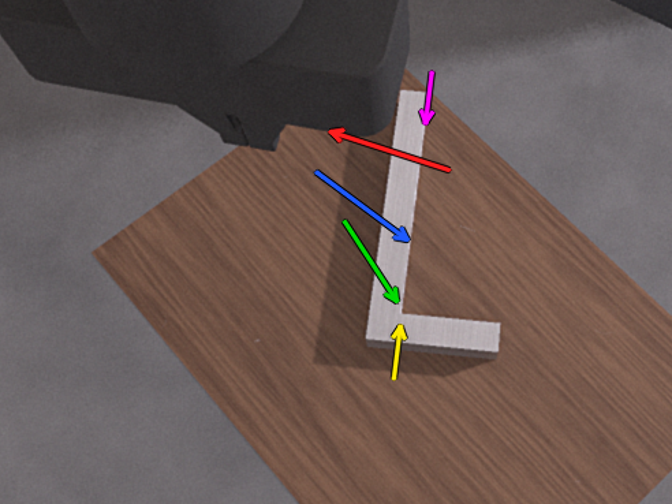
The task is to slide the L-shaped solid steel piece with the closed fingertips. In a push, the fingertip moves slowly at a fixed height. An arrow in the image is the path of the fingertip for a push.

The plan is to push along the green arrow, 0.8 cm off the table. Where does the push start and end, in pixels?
From [344, 221] to [396, 300]

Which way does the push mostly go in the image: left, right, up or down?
down

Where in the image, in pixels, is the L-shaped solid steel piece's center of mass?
[410, 243]

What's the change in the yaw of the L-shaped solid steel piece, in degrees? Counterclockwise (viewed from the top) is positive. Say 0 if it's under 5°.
12
